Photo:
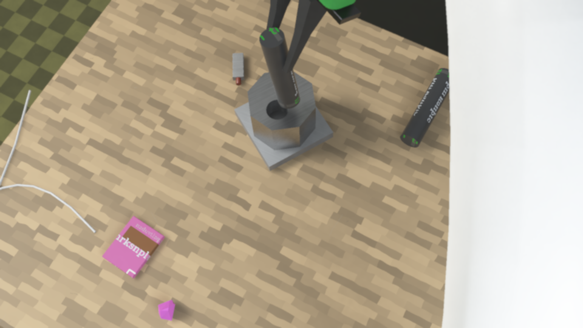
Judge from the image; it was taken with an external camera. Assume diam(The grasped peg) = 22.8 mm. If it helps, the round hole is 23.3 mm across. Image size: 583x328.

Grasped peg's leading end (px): (289, 99)
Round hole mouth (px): (277, 109)
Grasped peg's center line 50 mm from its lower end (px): (280, 69)
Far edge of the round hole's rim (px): (276, 99)
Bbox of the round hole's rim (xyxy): [266, 99, 288, 119]
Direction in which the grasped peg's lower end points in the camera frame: [0.16, 0.48, 0.86]
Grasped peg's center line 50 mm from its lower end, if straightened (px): (287, 73)
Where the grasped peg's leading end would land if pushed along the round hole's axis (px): (289, 109)
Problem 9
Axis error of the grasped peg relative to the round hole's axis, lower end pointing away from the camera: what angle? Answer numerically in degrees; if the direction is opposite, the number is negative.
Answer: -7
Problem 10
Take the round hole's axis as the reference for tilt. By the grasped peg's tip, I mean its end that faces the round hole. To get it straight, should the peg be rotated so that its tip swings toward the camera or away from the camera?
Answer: Away from the camera
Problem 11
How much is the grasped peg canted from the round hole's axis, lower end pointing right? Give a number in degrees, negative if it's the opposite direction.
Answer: 7
